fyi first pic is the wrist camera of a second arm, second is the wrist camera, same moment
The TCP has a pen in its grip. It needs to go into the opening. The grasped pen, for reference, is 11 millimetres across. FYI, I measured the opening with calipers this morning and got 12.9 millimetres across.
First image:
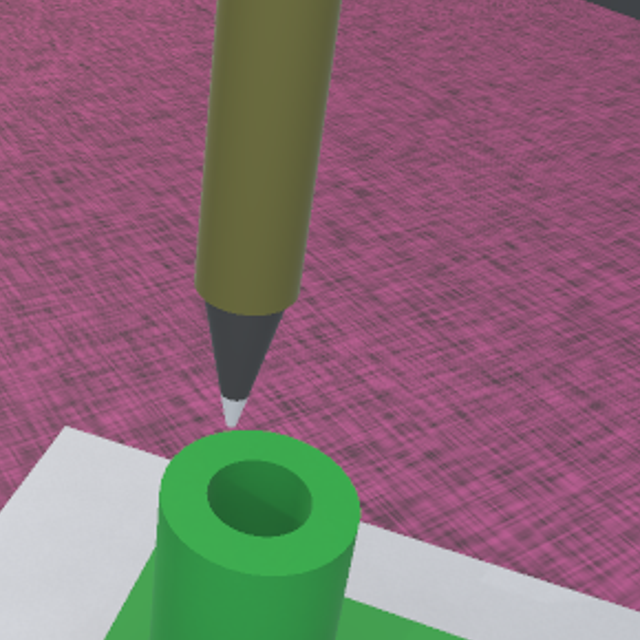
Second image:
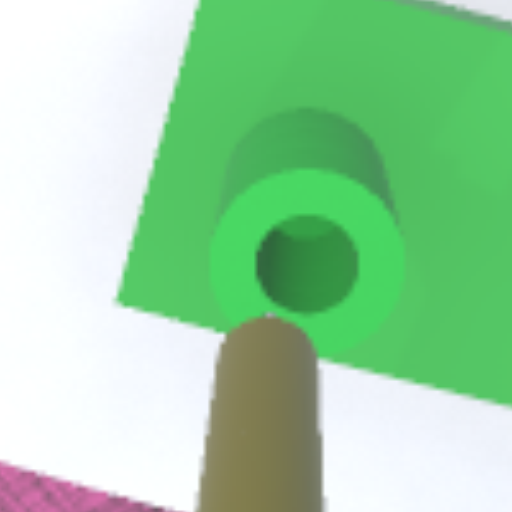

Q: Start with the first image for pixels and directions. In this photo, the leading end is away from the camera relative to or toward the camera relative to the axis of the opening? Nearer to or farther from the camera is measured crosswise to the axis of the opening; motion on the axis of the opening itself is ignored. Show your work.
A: The first image: leading end at (231, 424), opening at (259, 496)
The second image: leading end at (269, 316), opening at (307, 264)
Let g be the gap along the axis, d the offset away from the first image's camera, and s the offset to the right in the first image
s ≈ -4.3 mm
In the first image it looks 7.4 mm out along the axis: 0.72 g + 0.69 d + 0.02 s = 7.4
In the second image it looks 6.0 mm out along the axis: 0.25 g - 0.97 d + 0.06 s = 6.0
Solving: g = 13.3 mm, d = -3.0 mm
Answer: toward
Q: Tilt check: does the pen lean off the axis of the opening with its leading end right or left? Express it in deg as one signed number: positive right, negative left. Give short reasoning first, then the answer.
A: Leading end at (231, 424)
30 mm back along its center line: (257, 190)
If it were straight, that would be at (257, 189)
The difference has a component of 0.3 px right
At about 10.23 px/mm, that's 0.3 / 10.23 = 0.0 mm
Its tail end leans asin(0.0 / 30) = 0° that way
Answer: 0
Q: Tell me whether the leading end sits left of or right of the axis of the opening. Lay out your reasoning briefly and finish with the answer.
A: Leading end at (231, 424), opening at (259, 496)
Gap along the axis ≈ 13.3 mm
Pushed straight in, it lands at (221, 509)
Its miss has a component of 36.2 px left
Scale that way ≈ 8.34 px/mm
Offset = 36.2 / 8.34 = 4.3 mm
Answer: left
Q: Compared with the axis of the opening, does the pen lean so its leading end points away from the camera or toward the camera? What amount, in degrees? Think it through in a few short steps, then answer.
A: Leading end at (231, 424)
30 mm back along its center line: (257, 190)
If it were straight, that would be at (257, 189)
The difference has a component of 0.9 px toward the camera
At about 4.68 px/mm, that's 0.9 / 4.68 = 0.2 mm
Its tail end leans asin(0.2 / 30) = 0° that way
Answer: 0°
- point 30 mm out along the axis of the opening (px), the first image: (287, 291)
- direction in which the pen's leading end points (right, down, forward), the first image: [-0.05, 0.86, 0.51]
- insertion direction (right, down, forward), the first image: [-0.05, 0.86, 0.51]
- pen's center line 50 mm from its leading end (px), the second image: (262, 468)
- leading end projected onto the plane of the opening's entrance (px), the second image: (271, 287)
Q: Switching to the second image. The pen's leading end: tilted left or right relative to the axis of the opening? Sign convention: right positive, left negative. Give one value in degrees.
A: 0
